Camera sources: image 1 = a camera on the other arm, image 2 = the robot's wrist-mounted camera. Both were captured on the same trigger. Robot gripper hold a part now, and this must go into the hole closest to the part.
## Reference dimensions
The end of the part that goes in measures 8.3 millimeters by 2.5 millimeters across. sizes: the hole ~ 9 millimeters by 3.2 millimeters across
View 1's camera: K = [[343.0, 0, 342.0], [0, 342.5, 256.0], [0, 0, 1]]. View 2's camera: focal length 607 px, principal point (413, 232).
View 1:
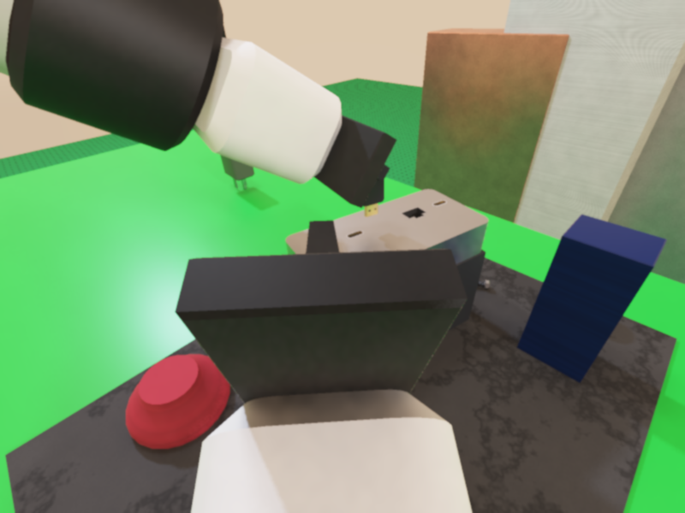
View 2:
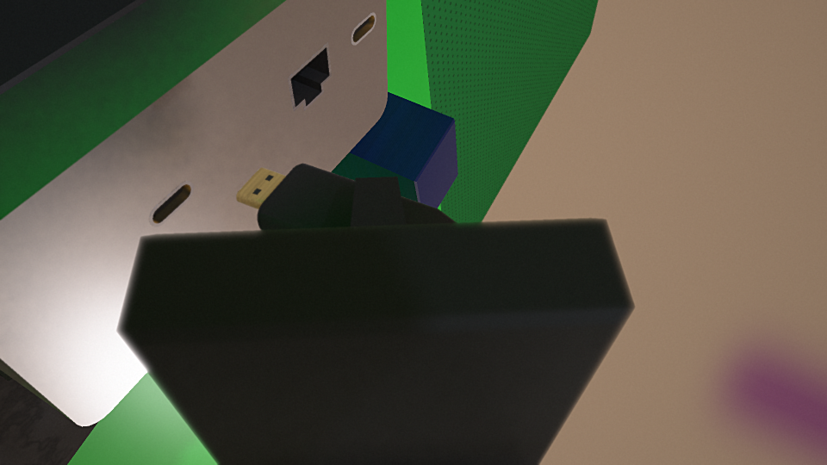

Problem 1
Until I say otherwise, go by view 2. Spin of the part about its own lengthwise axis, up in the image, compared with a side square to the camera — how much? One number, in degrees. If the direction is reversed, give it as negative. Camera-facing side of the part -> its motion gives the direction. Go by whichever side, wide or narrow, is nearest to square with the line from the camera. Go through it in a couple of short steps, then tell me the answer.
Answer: Across its tip, its midline runs from (235, 199) to (263, 169)
Square to the camera, that would run from (241, 205) to (257, 162)
So it's rolled about 35° up in the image
=> 35
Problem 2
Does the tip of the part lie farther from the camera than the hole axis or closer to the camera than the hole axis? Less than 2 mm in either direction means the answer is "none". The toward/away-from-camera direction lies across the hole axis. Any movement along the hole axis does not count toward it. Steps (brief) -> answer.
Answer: View 2: tip at (249, 184), hole at (172, 203)
View 1: tip at (371, 214), hole at (355, 234)
Let g be the gap along the axis, d the offset away from view 2's camera, and s the offset downward in view 2
s ≈ -9.2 mm
In view 2 it looks 9.5 mm out along the axis: 0.79 g + 0.61 d + 0.03 s = 9.5
In view 1 it looks 10.1 mm out along the axis: 0.84 g - 0.27 d - 0.47 s = 10.1
Solving: g = 8.5 mm, d = 5.0 mm
=> farther
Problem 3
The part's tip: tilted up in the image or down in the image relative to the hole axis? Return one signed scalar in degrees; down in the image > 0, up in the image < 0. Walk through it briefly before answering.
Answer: Tip at (249, 184)
10 mm back along its center line: (296, 201)
If it were straight, that would be at (295, 206)
The difference has a component of 5.0 px up in the image
At about 5.77 px/mm, that's 5.0 / 5.77 = 0.9 mm
Its back end leans asin(0.9 / 10) = 5° that way, so its tip points down in the image
=> 5
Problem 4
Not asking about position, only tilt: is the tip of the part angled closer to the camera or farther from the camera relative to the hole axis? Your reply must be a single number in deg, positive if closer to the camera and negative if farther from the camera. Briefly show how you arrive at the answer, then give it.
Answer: Tip at (249, 184)
10 mm back along its center line: (296, 201)
If it were straight, that would be at (295, 206)
The difference has a component of 1.4 px closer to the camera
At about 2.77 px/mm, that's 1.4 / 2.77 = 0.5 mm
Its back end leans asin(0.5 / 10) = 3° that way, so its tip points farther from the camera
=> -3
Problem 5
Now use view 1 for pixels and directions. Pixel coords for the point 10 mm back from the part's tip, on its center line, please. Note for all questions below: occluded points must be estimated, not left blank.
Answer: (371, 197)
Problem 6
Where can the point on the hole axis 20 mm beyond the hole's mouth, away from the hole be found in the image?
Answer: (354, 201)
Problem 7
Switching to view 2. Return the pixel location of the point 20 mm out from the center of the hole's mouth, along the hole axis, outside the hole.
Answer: (263, 251)
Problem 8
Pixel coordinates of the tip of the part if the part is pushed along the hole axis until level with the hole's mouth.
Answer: (213, 166)
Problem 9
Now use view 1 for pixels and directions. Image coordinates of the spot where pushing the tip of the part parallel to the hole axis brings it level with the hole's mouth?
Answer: (371, 228)
